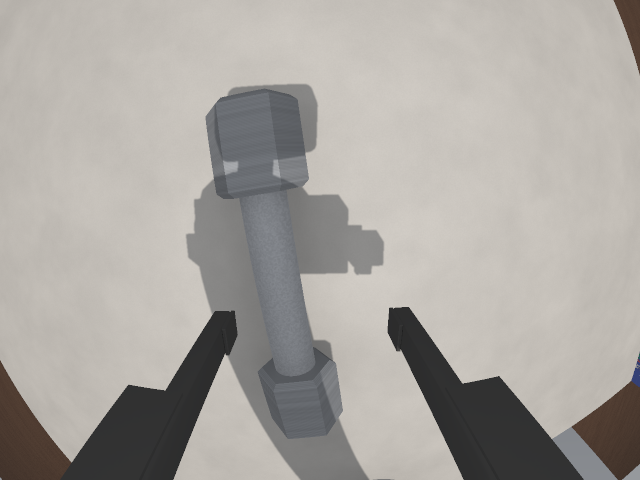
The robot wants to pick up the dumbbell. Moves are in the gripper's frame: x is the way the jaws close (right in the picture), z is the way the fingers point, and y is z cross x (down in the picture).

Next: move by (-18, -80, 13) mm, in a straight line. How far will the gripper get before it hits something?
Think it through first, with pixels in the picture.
Path of the gripper's tip: (312, 322) to (264, 127)
Height above the table: 59 mm to 45 mm
Nothing is in the way.
Answer: All the way
